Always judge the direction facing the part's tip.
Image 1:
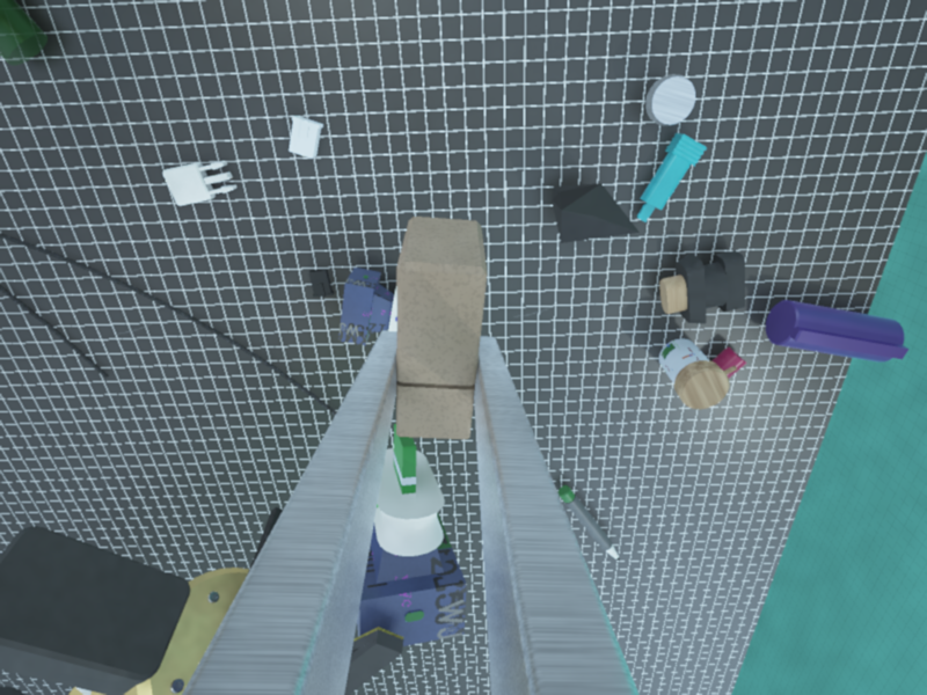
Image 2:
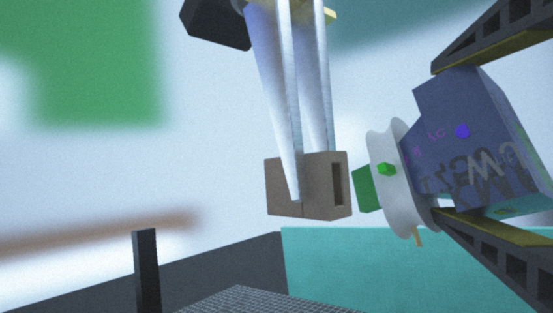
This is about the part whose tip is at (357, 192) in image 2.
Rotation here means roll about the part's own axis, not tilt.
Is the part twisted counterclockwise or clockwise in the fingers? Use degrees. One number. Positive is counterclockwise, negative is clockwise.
+15.6

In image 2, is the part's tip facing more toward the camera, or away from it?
Away

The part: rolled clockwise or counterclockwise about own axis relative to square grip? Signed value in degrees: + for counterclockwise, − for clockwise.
+15.6
